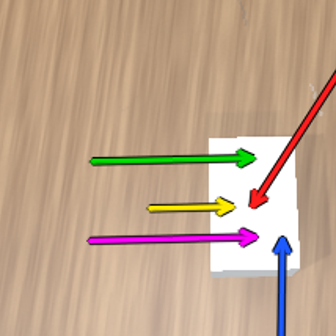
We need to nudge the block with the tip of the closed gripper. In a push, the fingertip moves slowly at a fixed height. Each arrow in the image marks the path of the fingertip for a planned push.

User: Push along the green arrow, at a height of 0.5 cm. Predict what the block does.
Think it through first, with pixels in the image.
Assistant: The push goes from (93, 161) to (252, 158).
In the image, it goes mostly right.
The center of mass is at (251, 209).
The push's line passes above the center of mass.
Pushing right, above the center of mass, turns it clockwise.
Answer: It slides, and turns clockwise by about 45° (seen from above).
